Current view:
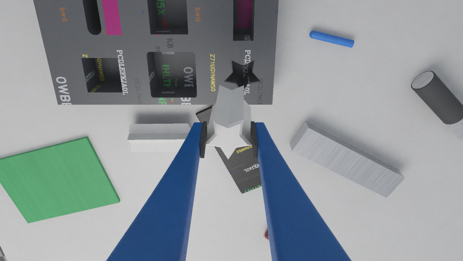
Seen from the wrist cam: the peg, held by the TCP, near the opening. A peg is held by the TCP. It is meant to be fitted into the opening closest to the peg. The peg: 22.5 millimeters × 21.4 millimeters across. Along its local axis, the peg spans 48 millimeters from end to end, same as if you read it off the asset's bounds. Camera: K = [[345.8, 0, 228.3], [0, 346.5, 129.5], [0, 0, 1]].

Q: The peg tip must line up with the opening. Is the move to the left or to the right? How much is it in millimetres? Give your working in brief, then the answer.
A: Tip at [231, 100], opening at [242, 75]
Gap along the axis ≈ 42.1 mm
Pushed straight in, it lands at [231, 77]
Its miss has a component of 11.5 px to the left
Scale that way ≈ 1.44 px/mm
Offset = 11.5 / 1.44 = 8.0 mm
Final answer: right, 8.0 mm
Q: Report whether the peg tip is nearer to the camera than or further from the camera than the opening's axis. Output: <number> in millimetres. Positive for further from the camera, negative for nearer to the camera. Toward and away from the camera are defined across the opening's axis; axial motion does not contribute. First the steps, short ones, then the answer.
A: Tip at [231, 100], opening at [242, 75]
Gap along the axis ≈ 42.1 mm
Pushed straight in, it lands at [231, 77]
Its miss has a component of 1.3 px further from the camera
Scale that way ≈ 1.39 px/mm
Offset = 1.3 / 1.39 = 0.9 mm
Final answer: 0.9
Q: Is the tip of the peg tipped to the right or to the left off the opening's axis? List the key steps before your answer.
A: Tip at [231, 100]
30 mm back along its center line: [229, 122]
If it were straight, that would be at [232, 122]
The difference has a component of 2.5 px to the left
At about 1.97 px/mm, that's 2.5 / 1.97 = 1.3 mm
Its tail end leans asin(1.3 / 30) = 2° that way, so its tip points to the right
Final answer: right
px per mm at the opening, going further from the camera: 1.4
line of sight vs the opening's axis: 18°
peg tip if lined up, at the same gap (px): [245, 97]
